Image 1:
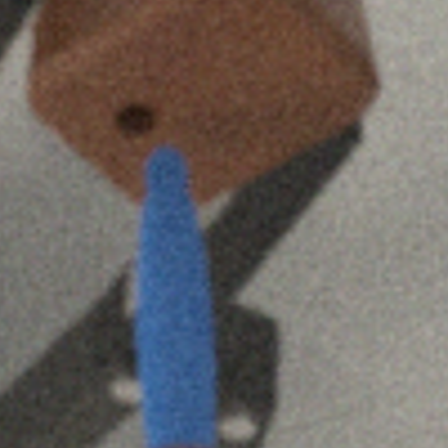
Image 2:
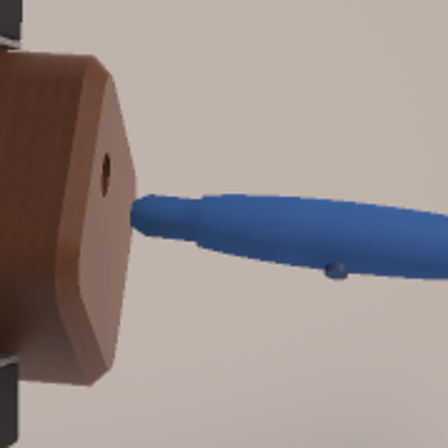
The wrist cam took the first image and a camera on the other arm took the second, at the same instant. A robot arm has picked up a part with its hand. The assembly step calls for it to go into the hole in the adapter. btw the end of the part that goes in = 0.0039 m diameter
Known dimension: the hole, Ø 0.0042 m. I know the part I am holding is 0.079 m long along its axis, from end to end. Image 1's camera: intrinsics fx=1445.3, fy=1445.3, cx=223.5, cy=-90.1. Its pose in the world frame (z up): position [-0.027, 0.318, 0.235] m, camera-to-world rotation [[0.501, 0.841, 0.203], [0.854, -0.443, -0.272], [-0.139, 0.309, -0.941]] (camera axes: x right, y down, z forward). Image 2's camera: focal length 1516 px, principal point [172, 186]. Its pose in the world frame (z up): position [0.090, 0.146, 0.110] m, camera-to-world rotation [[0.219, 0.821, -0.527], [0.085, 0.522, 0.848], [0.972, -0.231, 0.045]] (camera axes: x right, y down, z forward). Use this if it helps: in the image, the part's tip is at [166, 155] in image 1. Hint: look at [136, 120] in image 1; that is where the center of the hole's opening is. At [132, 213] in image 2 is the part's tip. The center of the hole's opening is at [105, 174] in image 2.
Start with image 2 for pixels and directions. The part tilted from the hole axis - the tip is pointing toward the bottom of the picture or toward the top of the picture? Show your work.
Tip at [132, 213]
20 mm back along its center line: [351, 237]
If it were straight, that would be at [352, 228]
The difference has a component of 8.6 px toward the bottom of the picture
At about 11.08 px/mm, that's 8.6 / 11.08 = 0.8 mm
Its back end leans asin(0.8 / 20) = 2° that way, so its tip points toward the top of the picture
So: Up

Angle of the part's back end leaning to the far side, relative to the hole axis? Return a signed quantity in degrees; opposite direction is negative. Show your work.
If it were straight, the part would be seen about 81° from end-on
It's seen about 80° from end-on
Its back end leans 81 - 80 = 1° to the near side, so its tip points to the far side
So: -1
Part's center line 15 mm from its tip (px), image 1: [172, 281]
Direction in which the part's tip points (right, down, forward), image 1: [-0.07, -0.61, 0.79]
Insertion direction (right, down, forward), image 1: [-0.05, -0.57, 0.82]
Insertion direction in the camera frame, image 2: [-0.99, -0.07, 0.12]
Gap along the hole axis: 2.8 mm
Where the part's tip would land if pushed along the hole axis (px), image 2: [102, 211]
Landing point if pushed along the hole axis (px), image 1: [165, 134]

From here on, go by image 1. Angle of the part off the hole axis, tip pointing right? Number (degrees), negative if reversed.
-1

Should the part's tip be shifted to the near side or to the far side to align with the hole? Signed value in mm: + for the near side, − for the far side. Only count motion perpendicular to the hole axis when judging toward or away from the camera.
2.0

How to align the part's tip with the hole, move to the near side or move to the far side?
Near side
